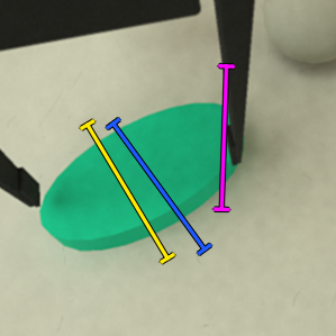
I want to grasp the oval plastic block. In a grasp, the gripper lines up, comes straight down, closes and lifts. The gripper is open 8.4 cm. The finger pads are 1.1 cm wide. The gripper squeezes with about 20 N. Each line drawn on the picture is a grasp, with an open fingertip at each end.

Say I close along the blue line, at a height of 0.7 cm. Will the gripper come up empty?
No.
